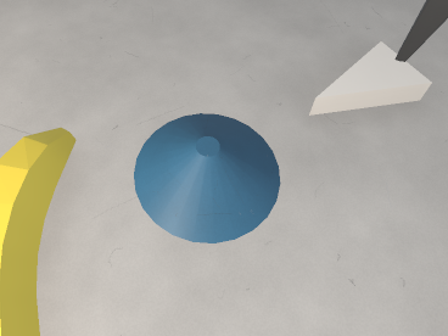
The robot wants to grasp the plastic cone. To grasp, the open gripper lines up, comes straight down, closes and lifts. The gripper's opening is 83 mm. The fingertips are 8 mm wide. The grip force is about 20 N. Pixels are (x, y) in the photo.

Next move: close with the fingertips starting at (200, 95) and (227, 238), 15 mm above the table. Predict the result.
It slips out of the fingers as they lift.
